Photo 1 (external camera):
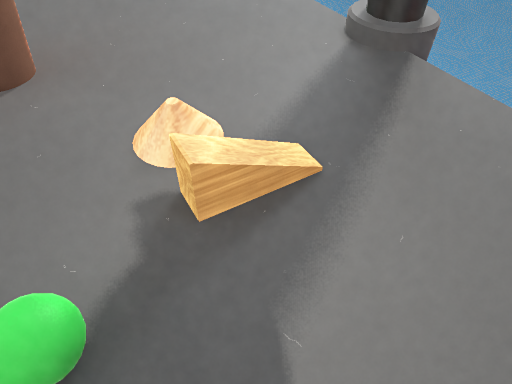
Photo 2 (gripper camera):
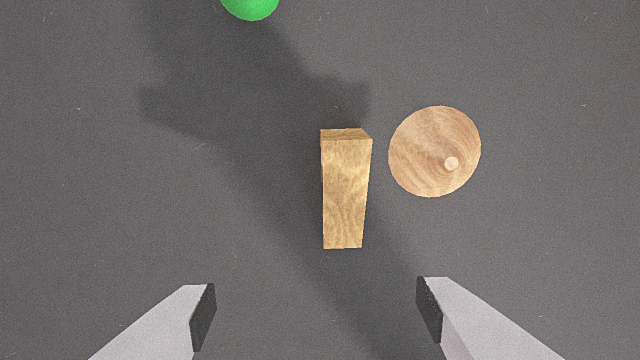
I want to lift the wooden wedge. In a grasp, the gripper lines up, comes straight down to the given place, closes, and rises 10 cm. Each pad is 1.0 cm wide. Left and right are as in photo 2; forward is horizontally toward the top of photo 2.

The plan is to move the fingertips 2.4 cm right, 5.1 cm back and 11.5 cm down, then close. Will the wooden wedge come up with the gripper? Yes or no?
No
